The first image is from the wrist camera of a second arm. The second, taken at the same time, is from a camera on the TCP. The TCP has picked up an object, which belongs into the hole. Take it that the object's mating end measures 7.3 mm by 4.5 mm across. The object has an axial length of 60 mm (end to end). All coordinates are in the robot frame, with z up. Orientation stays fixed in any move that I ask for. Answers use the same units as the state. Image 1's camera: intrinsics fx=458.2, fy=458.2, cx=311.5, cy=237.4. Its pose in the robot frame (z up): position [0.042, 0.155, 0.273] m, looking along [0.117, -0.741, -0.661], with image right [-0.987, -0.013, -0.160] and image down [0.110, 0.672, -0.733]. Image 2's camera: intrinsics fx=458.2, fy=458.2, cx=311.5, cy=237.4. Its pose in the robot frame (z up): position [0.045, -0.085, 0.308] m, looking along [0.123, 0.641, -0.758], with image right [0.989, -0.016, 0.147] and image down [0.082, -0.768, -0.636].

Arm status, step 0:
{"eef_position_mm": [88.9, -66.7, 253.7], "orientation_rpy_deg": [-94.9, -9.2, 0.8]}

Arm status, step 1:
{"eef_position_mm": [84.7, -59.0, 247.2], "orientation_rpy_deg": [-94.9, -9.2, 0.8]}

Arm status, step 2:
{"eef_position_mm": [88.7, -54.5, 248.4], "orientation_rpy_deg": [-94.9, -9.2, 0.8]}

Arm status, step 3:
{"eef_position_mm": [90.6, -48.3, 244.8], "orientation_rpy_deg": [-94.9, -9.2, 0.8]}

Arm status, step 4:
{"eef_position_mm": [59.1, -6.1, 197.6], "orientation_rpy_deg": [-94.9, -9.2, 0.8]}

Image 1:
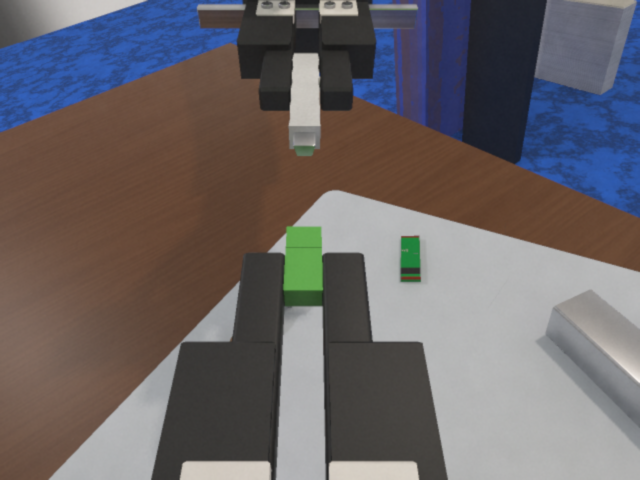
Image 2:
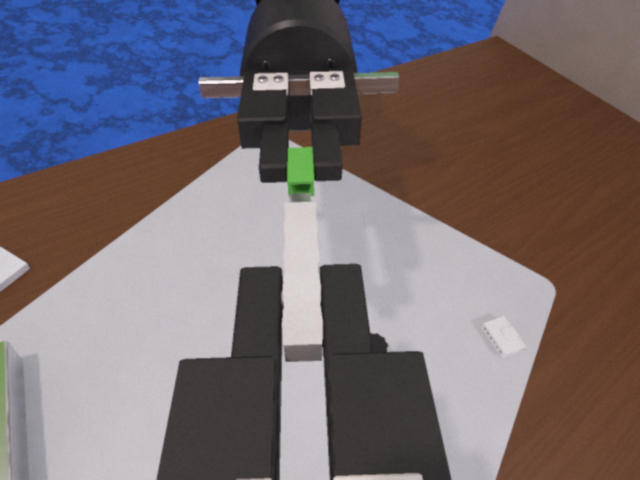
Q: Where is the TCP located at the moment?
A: [59.1, -6.1, 197.6]
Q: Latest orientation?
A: [-94.9, -9.2, 0.8]
